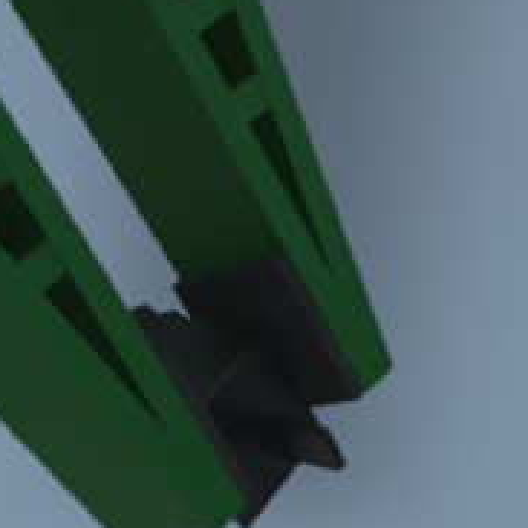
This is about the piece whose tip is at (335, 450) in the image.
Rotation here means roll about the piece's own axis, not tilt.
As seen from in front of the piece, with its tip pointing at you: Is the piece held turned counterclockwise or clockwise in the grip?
counterclockwise
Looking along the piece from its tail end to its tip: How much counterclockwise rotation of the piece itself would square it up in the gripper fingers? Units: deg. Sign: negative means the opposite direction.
+10
